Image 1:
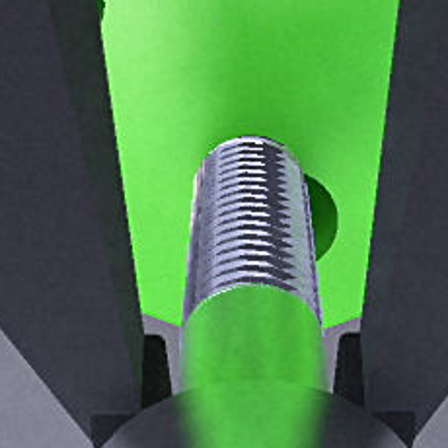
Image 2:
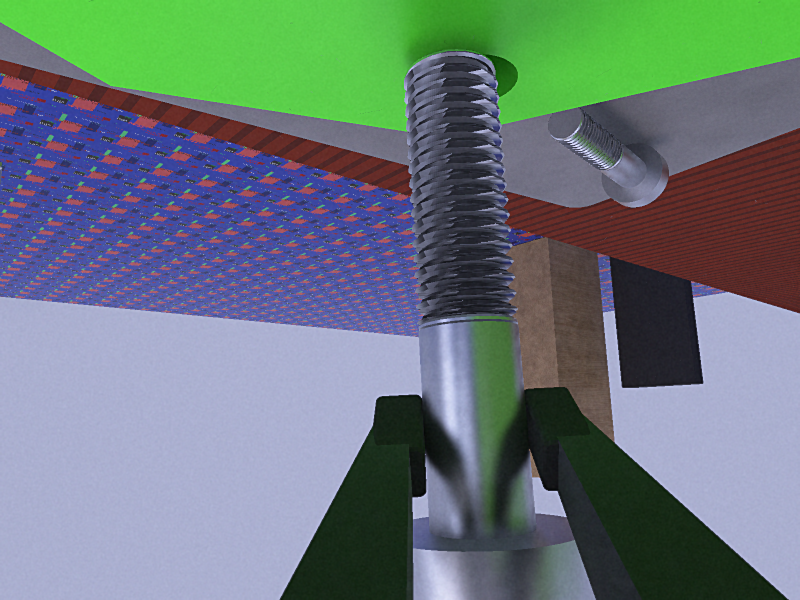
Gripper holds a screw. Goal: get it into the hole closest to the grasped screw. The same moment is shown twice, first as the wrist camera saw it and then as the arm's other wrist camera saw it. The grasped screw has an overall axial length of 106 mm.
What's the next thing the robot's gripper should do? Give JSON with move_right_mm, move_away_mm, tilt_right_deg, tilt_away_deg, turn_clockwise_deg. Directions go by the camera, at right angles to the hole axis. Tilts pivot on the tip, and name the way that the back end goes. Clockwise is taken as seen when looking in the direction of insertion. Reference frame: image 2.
{"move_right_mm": 4.8, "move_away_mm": 8.9, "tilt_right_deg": -1, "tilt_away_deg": 0, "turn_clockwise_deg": 0}
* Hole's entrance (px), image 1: (281, 222)
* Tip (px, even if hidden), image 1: (250, 186)
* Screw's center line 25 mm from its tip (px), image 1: (251, 250)
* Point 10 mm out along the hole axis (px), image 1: (281, 246)
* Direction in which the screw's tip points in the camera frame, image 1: [-0.01, -0.51, 0.86]
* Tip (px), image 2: (449, 74)
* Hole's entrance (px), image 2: (471, 81)
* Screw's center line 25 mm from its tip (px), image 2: (457, 185)
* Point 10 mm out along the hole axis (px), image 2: (473, 121)
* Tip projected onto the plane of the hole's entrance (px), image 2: (449, 60)
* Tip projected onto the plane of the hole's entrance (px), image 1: (250, 178)
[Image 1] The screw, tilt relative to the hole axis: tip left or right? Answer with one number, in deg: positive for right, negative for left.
-1
